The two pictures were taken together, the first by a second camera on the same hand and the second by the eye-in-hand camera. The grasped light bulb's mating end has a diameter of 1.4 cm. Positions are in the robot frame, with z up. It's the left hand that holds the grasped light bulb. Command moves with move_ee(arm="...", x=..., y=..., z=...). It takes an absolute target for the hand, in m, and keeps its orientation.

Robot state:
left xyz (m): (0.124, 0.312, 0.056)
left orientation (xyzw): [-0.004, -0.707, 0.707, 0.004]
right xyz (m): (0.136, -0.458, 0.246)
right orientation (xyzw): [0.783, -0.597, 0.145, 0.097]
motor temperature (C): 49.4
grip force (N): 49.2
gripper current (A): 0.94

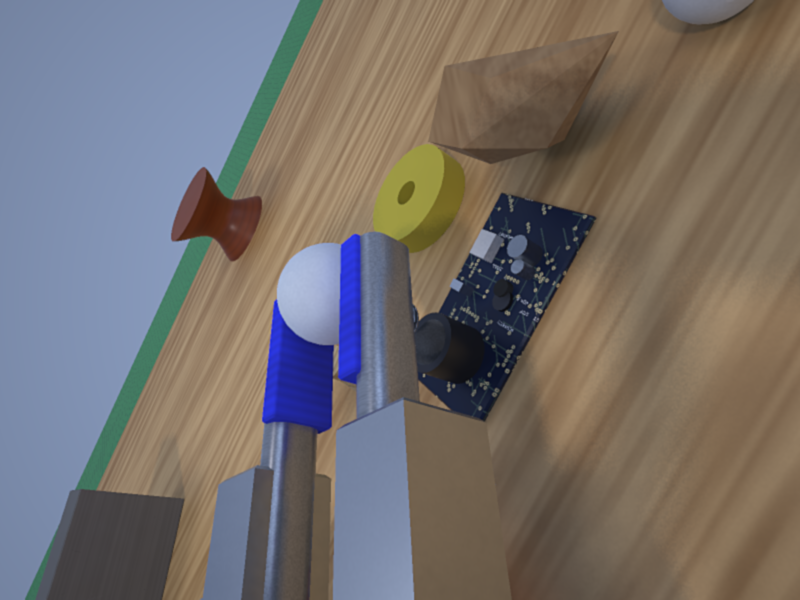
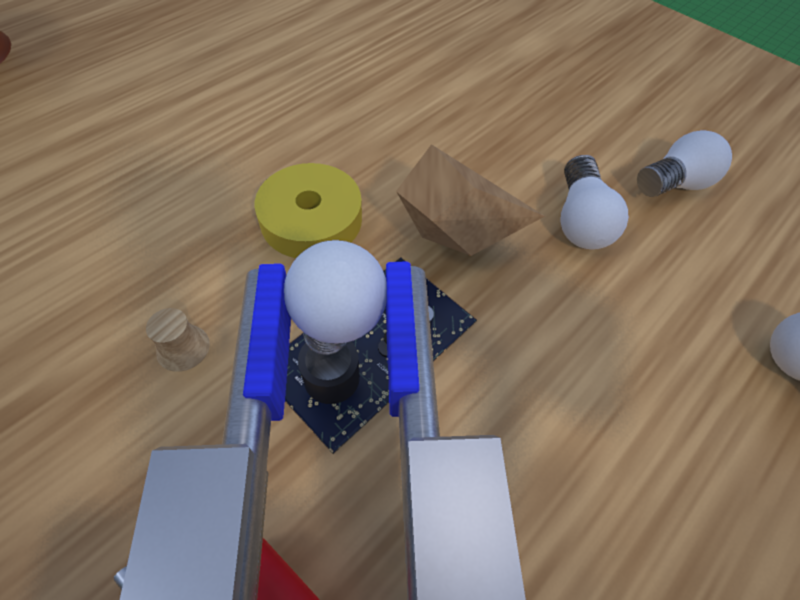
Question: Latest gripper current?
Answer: 0.94 A
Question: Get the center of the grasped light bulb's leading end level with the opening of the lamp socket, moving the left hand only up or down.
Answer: move_ee(arm="left", x=0.124, y=0.312, z=0.045)
